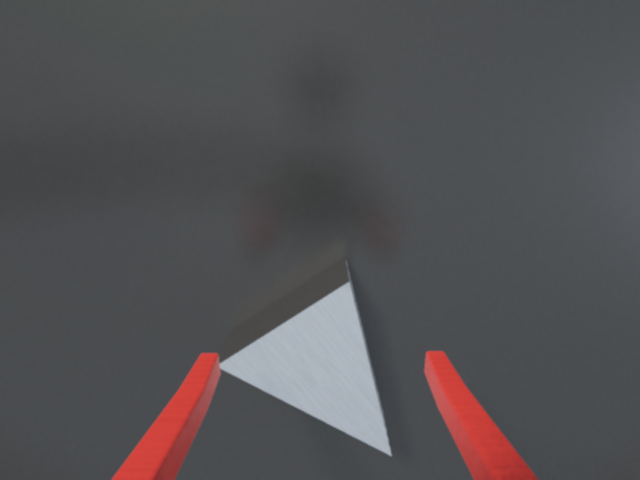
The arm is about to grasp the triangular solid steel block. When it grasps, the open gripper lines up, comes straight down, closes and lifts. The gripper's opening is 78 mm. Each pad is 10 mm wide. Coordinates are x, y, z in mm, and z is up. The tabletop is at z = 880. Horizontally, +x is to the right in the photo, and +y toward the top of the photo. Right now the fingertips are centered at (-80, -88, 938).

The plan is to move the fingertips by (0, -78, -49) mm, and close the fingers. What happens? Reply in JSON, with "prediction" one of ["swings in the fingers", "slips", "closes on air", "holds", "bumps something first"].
{"prediction": "slips"}
